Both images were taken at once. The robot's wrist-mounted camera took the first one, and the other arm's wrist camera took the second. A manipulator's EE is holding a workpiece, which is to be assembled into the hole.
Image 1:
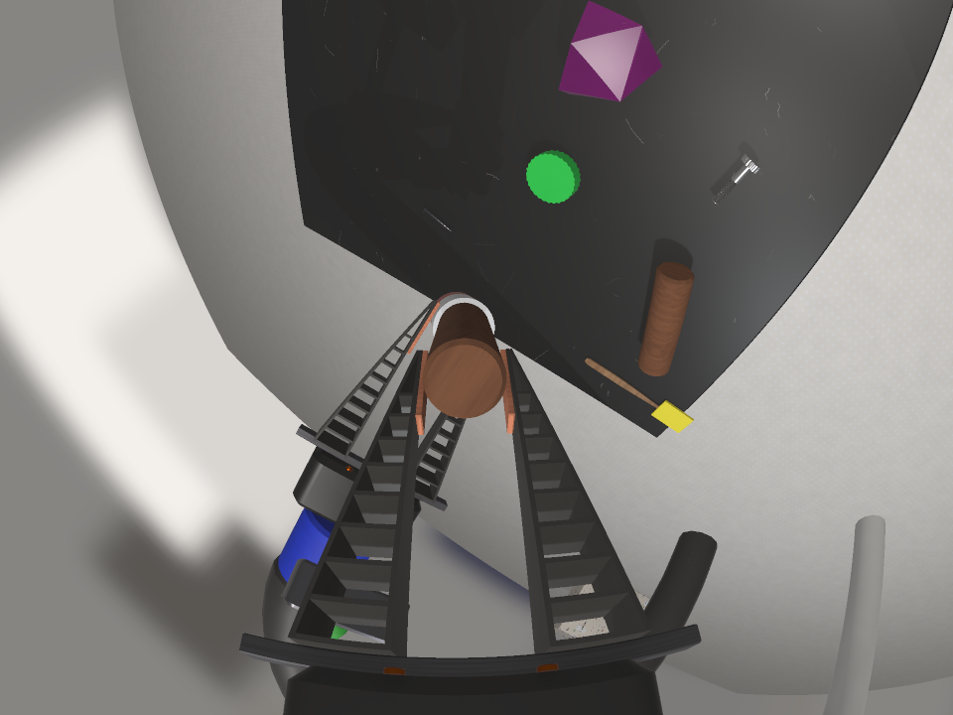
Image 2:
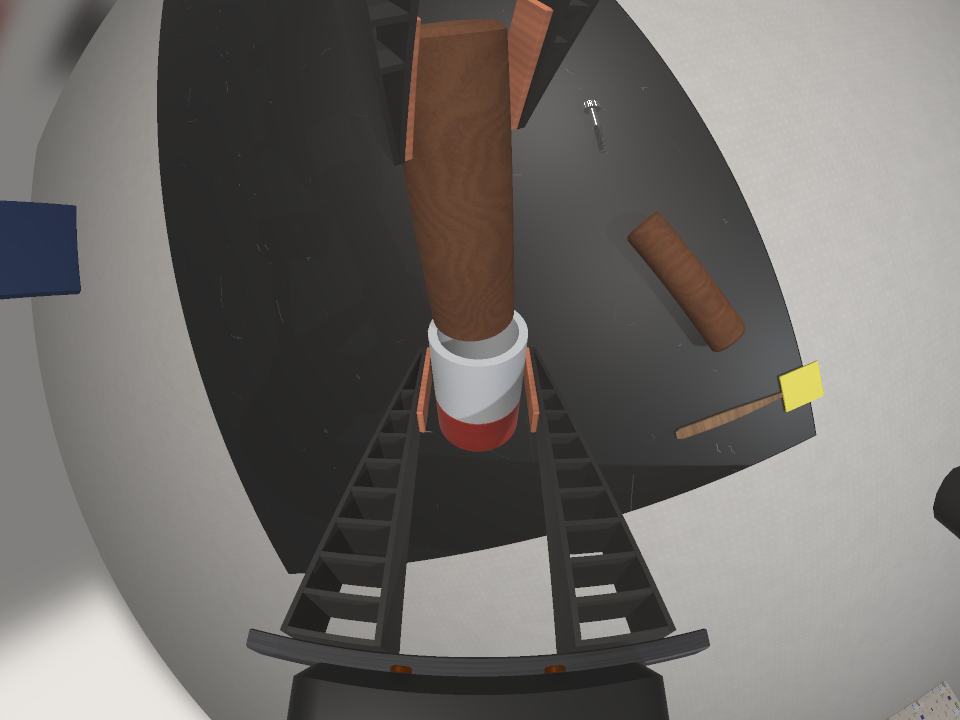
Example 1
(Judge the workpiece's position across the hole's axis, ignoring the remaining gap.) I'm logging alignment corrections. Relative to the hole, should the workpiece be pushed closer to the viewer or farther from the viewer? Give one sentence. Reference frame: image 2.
It should be pushed closer to the viewer.
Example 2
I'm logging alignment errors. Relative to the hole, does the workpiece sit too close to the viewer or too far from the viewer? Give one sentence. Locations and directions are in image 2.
It sits too far from the viewer.
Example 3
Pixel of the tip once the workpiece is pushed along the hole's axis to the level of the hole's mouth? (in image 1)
(462, 325)
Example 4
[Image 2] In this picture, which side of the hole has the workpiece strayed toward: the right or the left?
It has strayed toward the left.
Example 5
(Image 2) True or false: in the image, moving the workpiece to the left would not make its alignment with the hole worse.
False
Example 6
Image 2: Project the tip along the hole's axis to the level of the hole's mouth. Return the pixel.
(473, 327)
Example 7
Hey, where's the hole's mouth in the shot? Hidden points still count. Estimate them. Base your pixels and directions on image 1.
(464, 328)
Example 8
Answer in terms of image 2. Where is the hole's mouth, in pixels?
(478, 329)
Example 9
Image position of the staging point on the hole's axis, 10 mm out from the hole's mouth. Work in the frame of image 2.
(478, 310)
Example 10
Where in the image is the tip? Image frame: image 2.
(473, 314)
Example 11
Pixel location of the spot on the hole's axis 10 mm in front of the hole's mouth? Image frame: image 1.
(465, 331)
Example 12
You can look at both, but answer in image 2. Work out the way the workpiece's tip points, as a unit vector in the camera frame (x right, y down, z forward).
[0.07, 0.62, 0.78]
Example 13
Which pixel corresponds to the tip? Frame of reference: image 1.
(464, 327)
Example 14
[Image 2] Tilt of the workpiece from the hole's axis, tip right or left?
Right
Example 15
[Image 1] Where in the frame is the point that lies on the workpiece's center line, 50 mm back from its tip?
(464, 346)
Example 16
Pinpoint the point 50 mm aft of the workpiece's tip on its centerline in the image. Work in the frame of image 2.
(461, 200)
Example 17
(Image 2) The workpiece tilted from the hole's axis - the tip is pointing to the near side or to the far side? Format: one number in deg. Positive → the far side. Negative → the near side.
5.2
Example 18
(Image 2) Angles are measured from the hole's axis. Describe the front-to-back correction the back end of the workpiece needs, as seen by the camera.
Leaning away from the camera
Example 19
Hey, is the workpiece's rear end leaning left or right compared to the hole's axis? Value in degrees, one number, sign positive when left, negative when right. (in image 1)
6.1
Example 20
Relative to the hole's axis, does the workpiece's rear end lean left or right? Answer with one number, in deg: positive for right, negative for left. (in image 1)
-6.1
